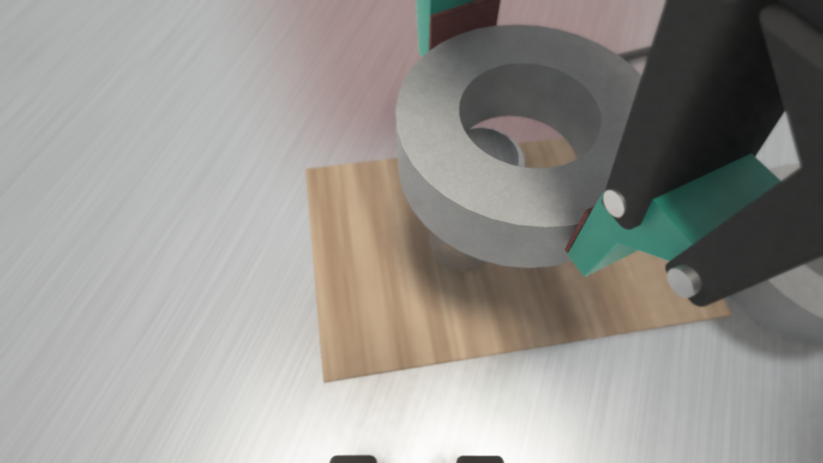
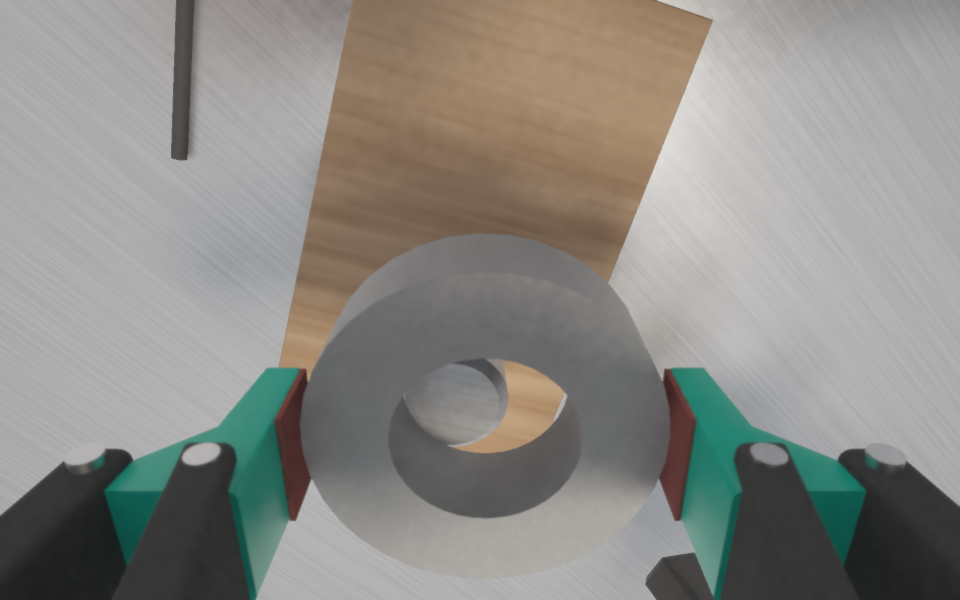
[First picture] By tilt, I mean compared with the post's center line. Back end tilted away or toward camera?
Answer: away
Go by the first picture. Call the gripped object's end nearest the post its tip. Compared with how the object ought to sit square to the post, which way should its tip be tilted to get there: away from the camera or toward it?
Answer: Away from the camera
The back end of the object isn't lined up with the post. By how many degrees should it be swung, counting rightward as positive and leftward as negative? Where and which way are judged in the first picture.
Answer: +2°
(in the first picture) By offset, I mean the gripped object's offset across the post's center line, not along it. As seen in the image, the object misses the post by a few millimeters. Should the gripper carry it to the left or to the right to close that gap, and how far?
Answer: To the left, 9 mm
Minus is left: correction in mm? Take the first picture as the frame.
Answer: -9 mm
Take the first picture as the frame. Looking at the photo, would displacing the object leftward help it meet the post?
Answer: Yes
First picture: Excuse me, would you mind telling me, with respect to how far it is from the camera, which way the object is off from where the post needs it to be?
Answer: Too near the camera
